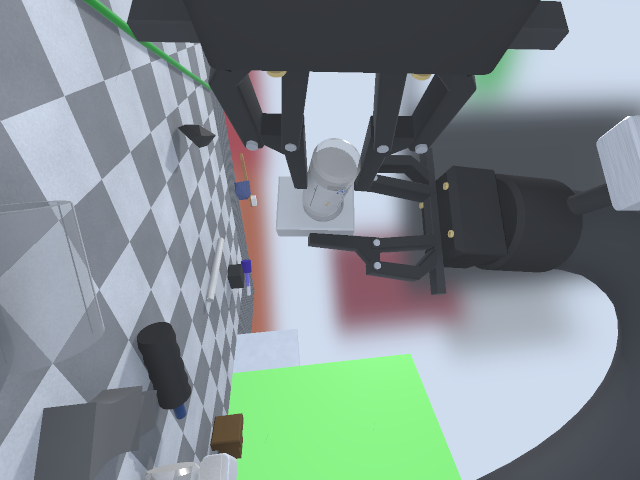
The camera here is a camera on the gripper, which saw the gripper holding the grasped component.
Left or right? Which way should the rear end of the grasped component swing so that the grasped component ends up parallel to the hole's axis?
Left
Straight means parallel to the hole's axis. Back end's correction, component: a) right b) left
b
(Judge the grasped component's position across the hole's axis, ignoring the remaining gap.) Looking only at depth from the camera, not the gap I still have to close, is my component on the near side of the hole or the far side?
It's on the near side.
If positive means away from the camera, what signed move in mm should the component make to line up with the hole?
+1.1 mm
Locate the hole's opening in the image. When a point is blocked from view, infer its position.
[323, 201]
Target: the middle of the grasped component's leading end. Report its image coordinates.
[320, 199]
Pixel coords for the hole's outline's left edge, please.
[303, 201]
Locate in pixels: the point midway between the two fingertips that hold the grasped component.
[331, 180]
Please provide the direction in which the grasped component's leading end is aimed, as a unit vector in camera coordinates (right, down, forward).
[-0.16, 0.27, 0.95]
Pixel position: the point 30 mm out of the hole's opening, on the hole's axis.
[324, 180]
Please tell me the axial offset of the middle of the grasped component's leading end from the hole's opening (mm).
5.7 mm
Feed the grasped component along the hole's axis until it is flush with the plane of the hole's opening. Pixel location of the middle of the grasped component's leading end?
[320, 203]
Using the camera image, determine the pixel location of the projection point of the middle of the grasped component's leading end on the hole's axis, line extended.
[323, 198]
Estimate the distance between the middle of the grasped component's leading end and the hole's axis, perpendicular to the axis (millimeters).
2.0 mm
